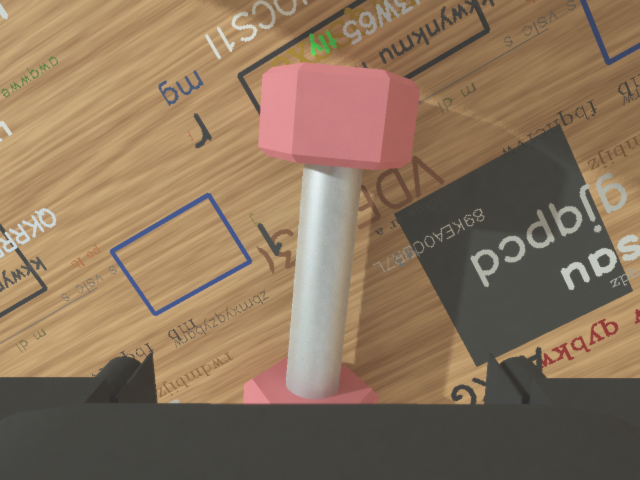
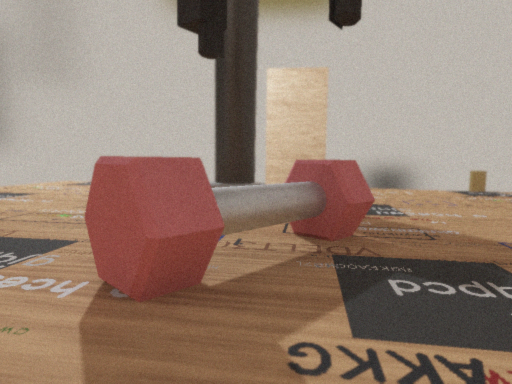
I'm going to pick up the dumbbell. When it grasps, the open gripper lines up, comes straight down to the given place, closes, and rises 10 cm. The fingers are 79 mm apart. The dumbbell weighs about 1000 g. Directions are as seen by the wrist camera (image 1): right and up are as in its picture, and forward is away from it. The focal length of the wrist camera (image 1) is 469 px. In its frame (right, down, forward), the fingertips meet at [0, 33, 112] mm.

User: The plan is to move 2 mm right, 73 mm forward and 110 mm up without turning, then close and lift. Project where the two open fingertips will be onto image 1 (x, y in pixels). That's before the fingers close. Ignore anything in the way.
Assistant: [223, 45] and [424, 43]

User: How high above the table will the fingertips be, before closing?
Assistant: 20 mm

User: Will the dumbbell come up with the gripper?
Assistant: No

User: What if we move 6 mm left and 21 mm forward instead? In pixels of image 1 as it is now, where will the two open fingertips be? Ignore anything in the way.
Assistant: [160, 357] and [438, 357]

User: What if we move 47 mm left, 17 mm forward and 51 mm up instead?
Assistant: [5, 178] and [291, 176]

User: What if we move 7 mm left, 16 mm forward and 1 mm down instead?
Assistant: [148, 365] and [437, 365]
